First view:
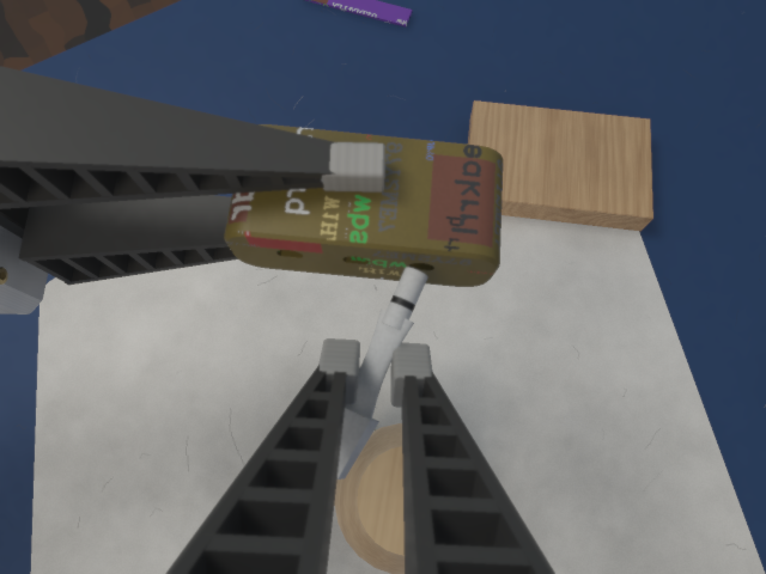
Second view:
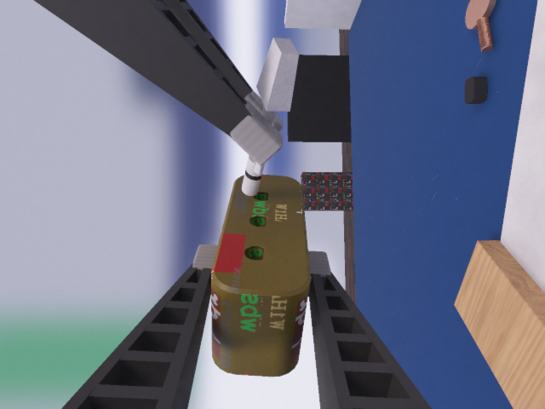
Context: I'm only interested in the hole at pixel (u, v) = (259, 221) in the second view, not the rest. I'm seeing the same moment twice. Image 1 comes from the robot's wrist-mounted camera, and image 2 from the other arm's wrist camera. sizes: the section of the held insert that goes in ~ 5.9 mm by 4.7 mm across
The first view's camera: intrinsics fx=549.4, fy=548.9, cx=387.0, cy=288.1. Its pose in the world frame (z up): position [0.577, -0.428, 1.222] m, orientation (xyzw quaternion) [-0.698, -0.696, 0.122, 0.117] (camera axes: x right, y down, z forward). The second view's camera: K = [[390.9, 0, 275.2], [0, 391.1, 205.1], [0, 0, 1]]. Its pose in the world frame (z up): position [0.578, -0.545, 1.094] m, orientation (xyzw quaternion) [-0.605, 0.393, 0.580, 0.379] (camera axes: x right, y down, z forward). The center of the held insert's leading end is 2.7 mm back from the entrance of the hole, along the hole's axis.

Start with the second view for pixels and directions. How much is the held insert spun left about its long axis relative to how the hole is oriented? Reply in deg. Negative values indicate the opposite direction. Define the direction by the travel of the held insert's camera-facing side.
-19
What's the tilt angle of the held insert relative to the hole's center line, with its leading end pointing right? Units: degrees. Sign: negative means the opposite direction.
-8
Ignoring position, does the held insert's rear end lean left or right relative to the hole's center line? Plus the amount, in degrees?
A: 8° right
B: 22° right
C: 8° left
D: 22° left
A
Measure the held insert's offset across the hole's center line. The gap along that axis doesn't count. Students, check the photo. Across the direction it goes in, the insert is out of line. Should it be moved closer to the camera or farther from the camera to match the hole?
Closer
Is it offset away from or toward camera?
Away
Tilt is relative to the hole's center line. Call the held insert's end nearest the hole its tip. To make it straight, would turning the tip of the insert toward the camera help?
Yes
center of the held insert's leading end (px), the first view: (416, 272)
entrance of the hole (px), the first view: (355, 261)
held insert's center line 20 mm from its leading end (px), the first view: (383, 347)
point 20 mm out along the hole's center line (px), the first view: (347, 339)
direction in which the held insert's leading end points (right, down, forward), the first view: [0.41, -0.91, 0.12]
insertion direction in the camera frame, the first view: [0.09, -0.95, 0.28]
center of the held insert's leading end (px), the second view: (250, 189)
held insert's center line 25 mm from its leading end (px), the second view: (264, 131)
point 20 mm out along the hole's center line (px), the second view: (263, 160)
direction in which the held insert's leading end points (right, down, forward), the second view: [-0.22, 0.65, 0.73]
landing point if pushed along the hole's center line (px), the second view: (249, 197)
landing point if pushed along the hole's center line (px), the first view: (417, 261)
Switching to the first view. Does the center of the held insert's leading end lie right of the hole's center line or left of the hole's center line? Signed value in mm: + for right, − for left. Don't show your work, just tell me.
15
